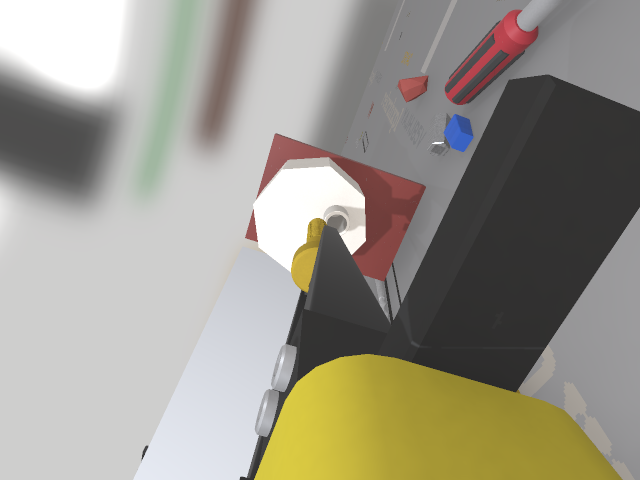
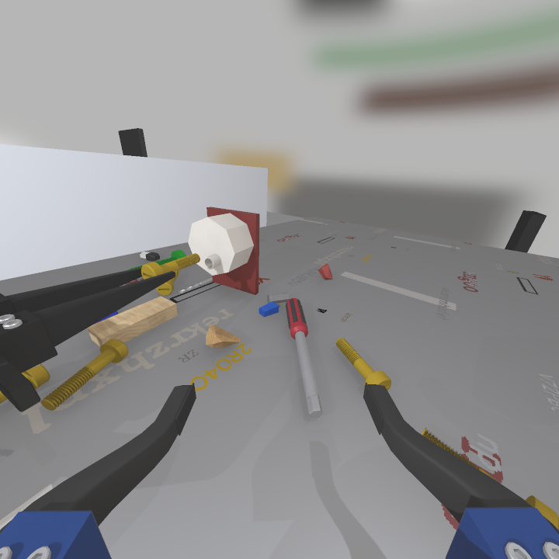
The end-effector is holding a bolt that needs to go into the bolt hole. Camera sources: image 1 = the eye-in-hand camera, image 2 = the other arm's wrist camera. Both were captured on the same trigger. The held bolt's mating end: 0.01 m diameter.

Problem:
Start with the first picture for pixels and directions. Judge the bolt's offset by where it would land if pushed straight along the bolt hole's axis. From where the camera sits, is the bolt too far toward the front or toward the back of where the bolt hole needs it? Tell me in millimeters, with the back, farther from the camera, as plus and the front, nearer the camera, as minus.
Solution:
-4.0 mm
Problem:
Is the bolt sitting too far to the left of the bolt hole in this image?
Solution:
Yes
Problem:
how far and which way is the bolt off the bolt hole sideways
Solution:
10.1 mm left
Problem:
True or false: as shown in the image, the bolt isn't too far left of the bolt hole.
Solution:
False
